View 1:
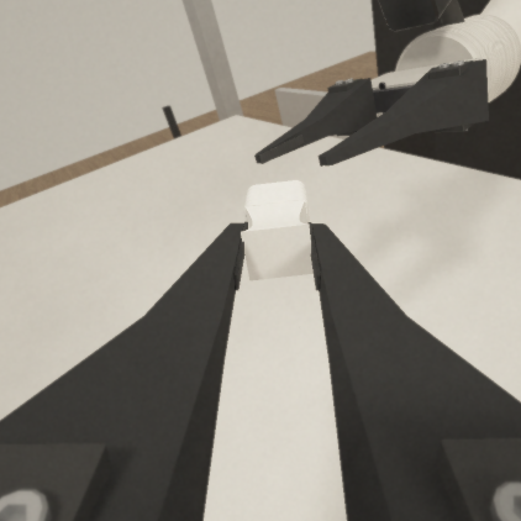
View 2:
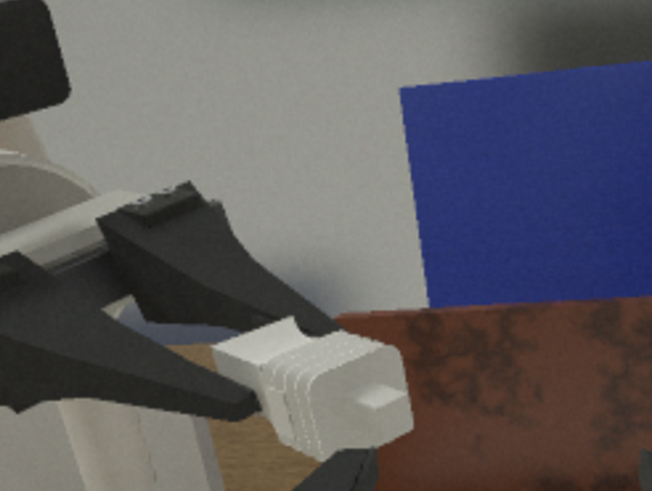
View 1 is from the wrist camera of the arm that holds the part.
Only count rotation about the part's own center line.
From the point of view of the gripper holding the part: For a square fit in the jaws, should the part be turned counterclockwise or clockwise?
Clockwise
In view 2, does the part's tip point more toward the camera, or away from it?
Toward
